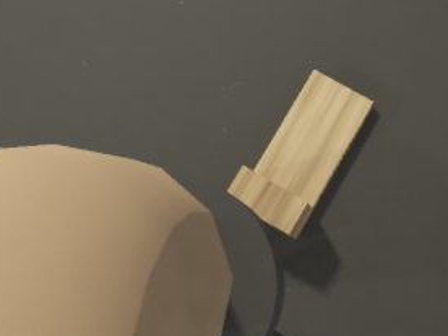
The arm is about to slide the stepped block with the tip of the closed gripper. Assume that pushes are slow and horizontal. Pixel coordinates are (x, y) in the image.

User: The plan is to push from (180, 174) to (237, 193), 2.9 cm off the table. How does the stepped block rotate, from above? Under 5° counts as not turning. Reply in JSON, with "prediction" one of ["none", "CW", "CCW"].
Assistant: {"prediction": "CCW"}

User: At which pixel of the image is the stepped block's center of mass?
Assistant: (291, 172)

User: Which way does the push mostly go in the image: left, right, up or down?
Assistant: right
